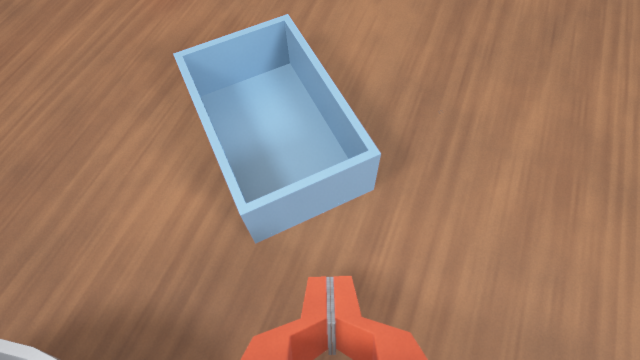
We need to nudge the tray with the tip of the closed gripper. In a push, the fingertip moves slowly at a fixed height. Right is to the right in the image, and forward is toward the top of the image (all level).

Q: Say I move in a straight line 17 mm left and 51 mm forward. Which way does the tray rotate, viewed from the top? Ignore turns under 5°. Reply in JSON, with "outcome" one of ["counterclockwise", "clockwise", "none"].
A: {"outcome": "none"}

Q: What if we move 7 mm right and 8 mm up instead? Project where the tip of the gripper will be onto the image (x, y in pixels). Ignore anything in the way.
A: (348, 286)

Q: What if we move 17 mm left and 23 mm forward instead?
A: (290, 239)
